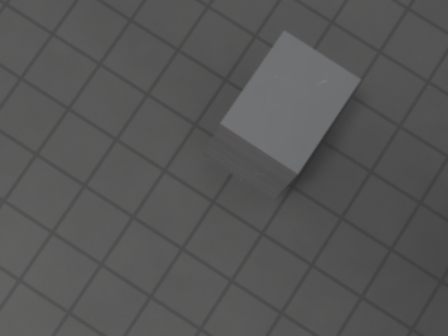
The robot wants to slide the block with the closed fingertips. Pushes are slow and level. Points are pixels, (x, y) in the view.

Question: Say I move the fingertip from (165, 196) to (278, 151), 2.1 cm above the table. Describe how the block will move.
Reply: It slides, and turns counterclockwise by about 35° (seen from above).
